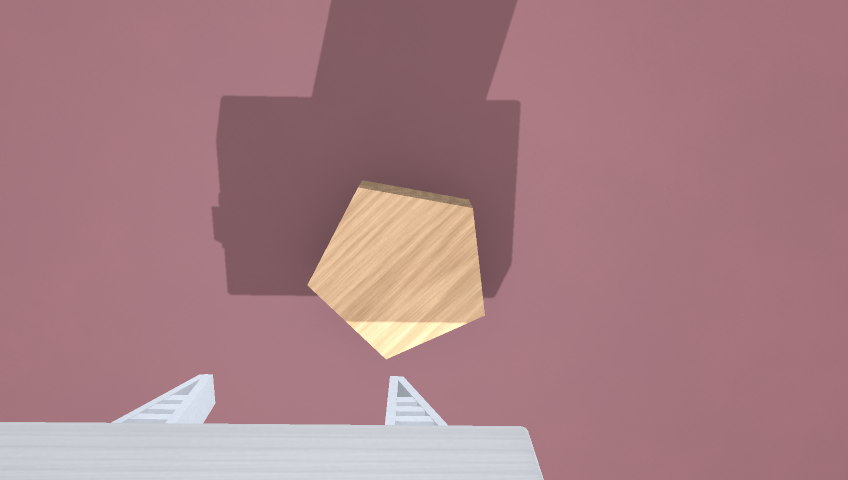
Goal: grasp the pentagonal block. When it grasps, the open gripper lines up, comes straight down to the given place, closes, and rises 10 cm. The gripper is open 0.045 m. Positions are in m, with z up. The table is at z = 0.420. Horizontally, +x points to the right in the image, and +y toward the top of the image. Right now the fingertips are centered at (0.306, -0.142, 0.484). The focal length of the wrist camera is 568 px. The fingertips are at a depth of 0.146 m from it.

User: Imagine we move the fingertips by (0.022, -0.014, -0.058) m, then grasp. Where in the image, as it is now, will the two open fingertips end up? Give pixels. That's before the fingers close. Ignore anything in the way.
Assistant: (334, 343) and (459, 344)

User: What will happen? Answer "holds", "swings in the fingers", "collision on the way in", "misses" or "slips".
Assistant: slips
